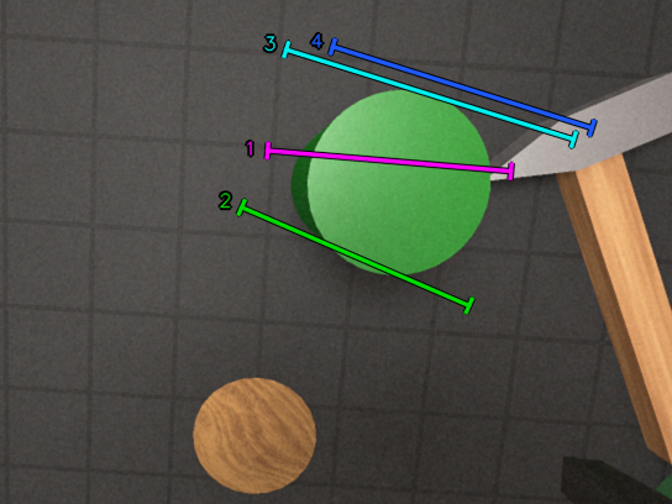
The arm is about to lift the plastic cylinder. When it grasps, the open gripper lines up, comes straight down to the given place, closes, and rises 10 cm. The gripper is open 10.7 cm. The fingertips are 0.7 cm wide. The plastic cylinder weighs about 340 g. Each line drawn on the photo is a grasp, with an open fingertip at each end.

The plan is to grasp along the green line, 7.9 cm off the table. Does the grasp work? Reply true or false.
false
